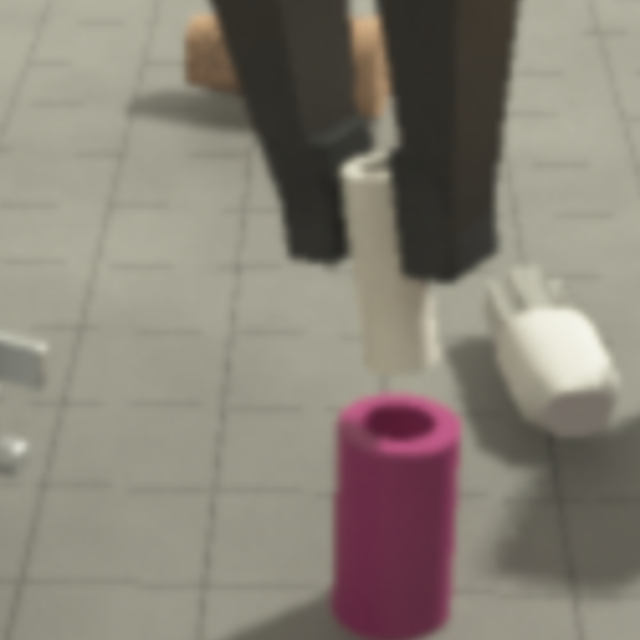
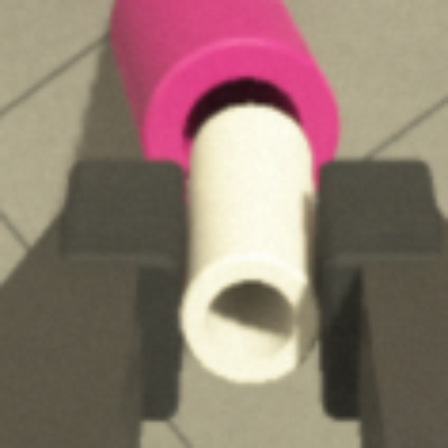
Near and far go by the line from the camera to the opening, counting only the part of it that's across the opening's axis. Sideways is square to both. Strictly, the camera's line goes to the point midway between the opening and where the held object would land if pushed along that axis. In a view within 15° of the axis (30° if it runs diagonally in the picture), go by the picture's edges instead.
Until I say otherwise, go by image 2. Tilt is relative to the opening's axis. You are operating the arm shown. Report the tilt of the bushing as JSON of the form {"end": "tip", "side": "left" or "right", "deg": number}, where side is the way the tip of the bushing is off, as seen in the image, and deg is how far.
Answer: {"end": "tip", "side": "right", "deg": 9}
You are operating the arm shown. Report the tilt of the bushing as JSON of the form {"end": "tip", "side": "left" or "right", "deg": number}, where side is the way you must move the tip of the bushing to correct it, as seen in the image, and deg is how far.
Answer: {"end": "tip", "side": "left", "deg": 9}
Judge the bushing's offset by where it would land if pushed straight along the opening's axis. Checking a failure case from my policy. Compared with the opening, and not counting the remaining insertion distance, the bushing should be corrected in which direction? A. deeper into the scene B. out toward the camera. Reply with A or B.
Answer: A
